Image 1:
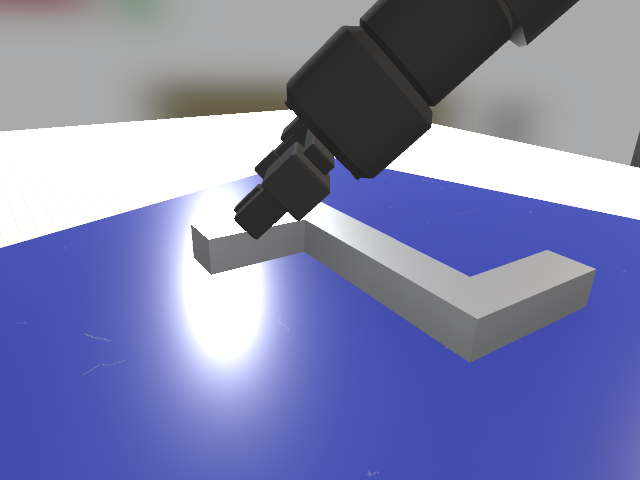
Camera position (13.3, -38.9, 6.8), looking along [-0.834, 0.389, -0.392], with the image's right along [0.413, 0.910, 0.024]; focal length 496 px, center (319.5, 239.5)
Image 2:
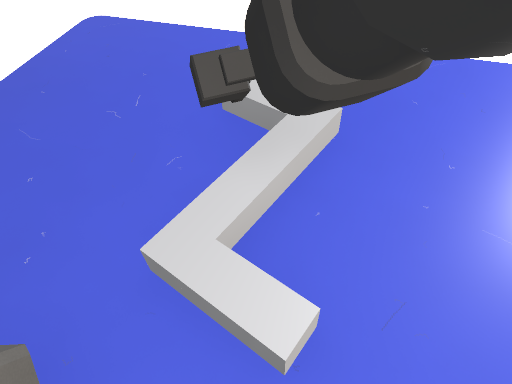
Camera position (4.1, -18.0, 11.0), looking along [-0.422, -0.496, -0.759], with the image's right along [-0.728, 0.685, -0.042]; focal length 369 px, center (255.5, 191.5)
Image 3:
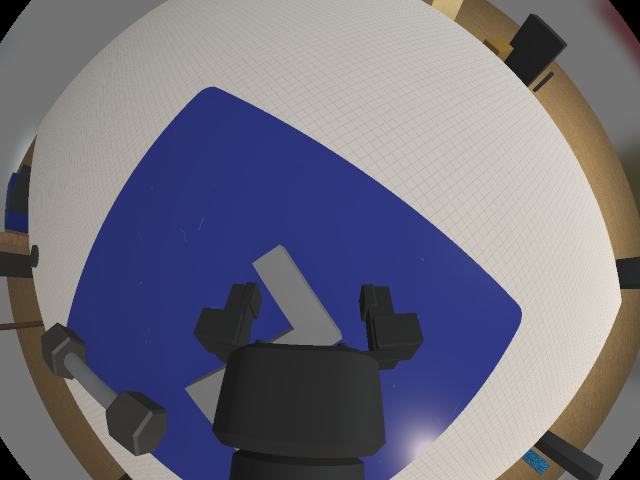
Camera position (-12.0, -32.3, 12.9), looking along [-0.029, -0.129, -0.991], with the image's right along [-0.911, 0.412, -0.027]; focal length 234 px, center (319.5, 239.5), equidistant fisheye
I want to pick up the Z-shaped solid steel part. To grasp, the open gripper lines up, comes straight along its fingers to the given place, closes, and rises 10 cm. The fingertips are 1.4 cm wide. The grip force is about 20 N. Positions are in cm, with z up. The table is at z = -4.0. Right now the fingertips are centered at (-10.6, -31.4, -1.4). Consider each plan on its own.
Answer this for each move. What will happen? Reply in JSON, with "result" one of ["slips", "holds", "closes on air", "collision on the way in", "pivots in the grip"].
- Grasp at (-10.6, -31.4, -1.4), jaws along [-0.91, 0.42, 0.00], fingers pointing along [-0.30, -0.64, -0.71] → {"result": "closes on air"}
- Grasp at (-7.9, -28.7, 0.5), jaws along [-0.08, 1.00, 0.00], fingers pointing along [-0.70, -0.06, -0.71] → {"result": "closes on air"}
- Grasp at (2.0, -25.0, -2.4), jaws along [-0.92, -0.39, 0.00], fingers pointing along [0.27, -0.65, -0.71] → {"result": "collision on the way in"}
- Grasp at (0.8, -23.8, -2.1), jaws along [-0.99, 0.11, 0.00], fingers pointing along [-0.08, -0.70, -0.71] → {"result": "slips"}
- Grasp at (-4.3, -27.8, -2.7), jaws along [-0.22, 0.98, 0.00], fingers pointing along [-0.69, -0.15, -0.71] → {"result": "holds"}
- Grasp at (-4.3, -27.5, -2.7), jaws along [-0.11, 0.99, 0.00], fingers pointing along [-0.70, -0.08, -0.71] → {"result": "holds"}
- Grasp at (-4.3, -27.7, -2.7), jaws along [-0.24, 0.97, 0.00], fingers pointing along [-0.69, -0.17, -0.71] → {"result": "holds"}
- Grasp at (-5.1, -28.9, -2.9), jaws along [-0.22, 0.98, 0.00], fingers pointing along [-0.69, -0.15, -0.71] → {"result": "holds"}
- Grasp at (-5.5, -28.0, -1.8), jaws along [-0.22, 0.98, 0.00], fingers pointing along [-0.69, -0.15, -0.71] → {"result": "holds"}
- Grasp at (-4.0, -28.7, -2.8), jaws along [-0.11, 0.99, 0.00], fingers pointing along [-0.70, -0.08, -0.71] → {"result": "holds"}
